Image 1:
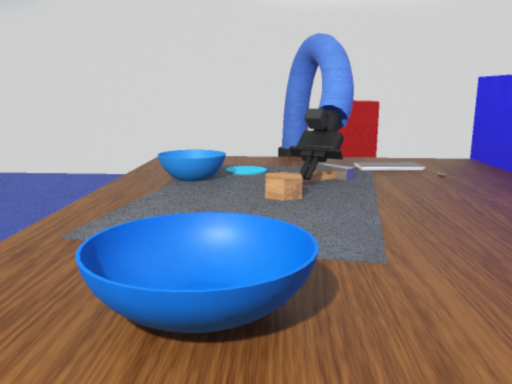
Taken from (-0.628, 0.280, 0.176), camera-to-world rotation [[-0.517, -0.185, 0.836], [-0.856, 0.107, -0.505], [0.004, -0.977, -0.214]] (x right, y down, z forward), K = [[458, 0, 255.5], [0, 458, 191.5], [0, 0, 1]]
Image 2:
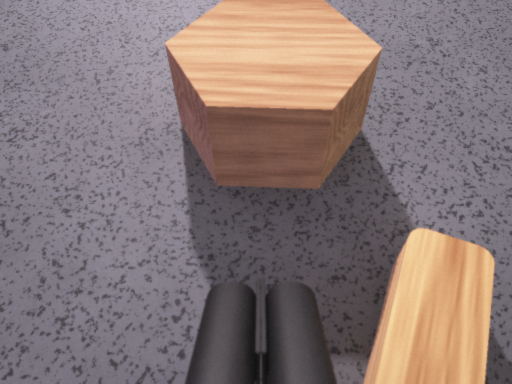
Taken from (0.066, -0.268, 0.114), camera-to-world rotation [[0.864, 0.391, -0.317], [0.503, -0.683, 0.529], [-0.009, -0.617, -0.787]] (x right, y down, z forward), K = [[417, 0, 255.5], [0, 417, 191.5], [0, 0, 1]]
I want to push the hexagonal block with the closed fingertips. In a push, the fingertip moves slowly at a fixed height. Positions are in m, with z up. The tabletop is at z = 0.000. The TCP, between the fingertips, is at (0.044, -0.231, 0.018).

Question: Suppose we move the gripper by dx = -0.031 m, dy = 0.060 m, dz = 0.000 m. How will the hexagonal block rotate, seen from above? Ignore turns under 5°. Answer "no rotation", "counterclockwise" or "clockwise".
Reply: no rotation

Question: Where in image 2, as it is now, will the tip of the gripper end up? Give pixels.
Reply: (269, 111)

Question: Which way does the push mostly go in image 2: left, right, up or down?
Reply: up

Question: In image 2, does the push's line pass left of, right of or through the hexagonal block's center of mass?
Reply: Through it
